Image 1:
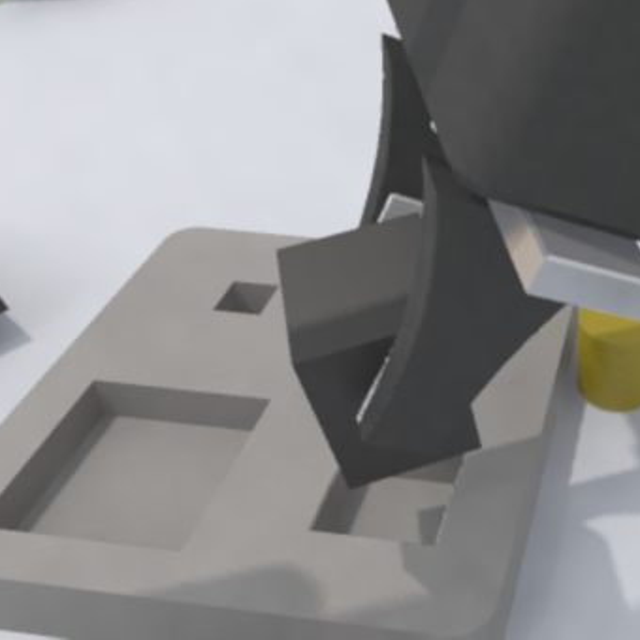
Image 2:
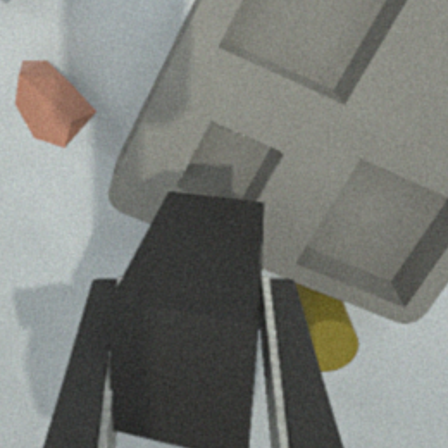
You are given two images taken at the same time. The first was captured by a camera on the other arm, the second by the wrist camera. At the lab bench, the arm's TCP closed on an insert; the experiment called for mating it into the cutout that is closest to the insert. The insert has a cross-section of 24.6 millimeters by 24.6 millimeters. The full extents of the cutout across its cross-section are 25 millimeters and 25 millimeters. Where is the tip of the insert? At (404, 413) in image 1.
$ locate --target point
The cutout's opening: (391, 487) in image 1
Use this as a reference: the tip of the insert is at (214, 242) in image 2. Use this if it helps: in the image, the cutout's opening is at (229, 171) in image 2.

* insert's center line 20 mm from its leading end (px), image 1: (383, 352)
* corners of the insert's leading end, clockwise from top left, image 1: (331, 380), (454, 344), (482, 448), (349, 490)
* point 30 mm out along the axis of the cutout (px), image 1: (379, 377)
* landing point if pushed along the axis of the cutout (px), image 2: (209, 182)
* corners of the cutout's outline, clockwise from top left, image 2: (211, 122), (284, 154), (247, 218), (176, 188)
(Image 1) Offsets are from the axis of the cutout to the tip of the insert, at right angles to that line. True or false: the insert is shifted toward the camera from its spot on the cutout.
True
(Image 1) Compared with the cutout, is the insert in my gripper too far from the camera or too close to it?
It's too close to the camera.
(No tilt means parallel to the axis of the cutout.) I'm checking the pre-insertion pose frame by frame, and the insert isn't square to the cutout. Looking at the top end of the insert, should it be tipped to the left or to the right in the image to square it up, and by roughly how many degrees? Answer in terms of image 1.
To the right, about 8°
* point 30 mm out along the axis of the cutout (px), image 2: (241, 243)
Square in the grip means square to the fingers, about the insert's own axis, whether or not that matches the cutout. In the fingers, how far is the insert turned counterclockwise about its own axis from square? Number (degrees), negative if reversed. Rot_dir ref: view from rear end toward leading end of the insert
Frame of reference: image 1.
-1
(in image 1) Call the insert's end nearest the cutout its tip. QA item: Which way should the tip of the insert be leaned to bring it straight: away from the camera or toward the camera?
The tip should be leaned 13° toward the camera.
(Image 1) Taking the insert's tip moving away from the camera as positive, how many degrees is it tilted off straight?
13°
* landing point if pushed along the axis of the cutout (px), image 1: (413, 506)
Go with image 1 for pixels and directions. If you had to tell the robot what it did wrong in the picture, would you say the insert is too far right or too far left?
I'd say it's too far right.
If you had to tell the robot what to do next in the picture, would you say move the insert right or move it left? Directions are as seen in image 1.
I'd say move it left.
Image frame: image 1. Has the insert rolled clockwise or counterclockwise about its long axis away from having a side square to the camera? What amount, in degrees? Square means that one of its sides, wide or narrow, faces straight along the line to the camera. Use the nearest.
6° clockwise
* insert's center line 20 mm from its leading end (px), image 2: (199, 298)
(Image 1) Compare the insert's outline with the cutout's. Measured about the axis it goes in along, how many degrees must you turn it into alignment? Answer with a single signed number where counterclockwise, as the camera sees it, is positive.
-25 degrees
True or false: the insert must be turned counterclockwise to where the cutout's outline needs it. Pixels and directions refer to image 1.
False
